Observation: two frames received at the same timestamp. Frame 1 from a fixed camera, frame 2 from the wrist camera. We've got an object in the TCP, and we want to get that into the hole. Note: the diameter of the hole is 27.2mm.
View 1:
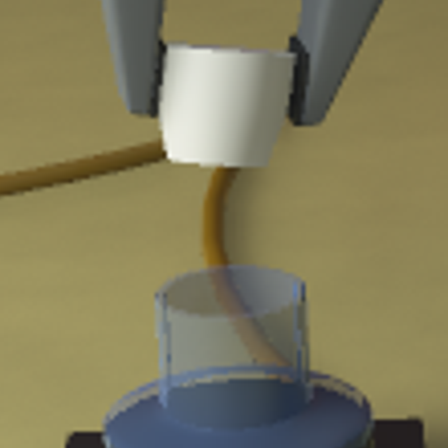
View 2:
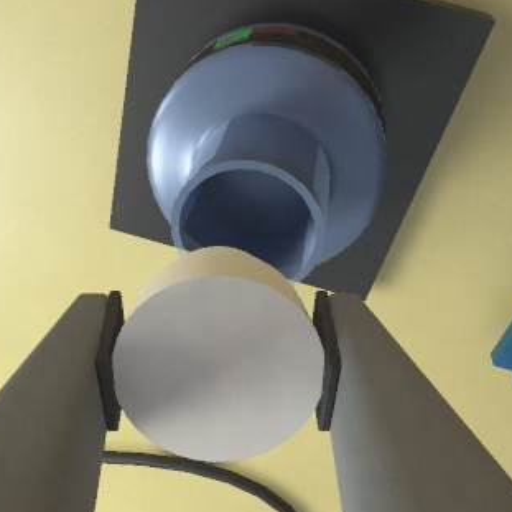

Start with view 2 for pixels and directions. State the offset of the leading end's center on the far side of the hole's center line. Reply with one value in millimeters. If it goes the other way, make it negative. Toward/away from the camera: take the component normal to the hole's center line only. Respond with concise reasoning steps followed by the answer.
View 2: leading end at (218, 304), hole at (246, 233)
View 1: leading end at (217, 162), hole at (230, 291)
Let g be the gap along the axis, d the offset away from view 2's camera, and s the offset to the right in view 2
s ≈ -1.2 mm
In view 2 it looks 12.3 mm out along the axis: 0.52 g + 0.86 d + 0.01 s = 12.3
In view 1 it looks 26.1 mm out along the axis: 0.94 g - 0.35 d - 0.02 s = 26.1
Solving: g = 27.0 mm, d = -2.0 mm
Answer: -2.0
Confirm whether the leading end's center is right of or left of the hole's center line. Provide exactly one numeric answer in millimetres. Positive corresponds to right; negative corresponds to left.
-1.2
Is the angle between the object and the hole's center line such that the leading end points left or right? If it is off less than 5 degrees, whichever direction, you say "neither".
Left
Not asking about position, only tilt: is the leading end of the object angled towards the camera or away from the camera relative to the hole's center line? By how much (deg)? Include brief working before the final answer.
If it were straight, the object would be seen about 38° from end-on
It's seen about 24° from end-on
Its back end leans 38 - 24 = 14° towards the camera, so its leading end points away from the camera
Answer: Away, 14 degrees
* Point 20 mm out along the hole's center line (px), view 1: (225, 198)
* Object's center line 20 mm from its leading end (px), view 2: (218, 365)
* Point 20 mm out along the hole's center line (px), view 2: (229, 291)
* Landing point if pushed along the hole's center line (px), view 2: (242, 223)
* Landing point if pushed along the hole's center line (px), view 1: (224, 288)
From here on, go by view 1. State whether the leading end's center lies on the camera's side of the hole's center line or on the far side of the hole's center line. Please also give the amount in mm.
Far side, 2.1 mm
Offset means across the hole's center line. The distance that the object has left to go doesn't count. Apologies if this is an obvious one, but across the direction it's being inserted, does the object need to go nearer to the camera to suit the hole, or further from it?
nearer
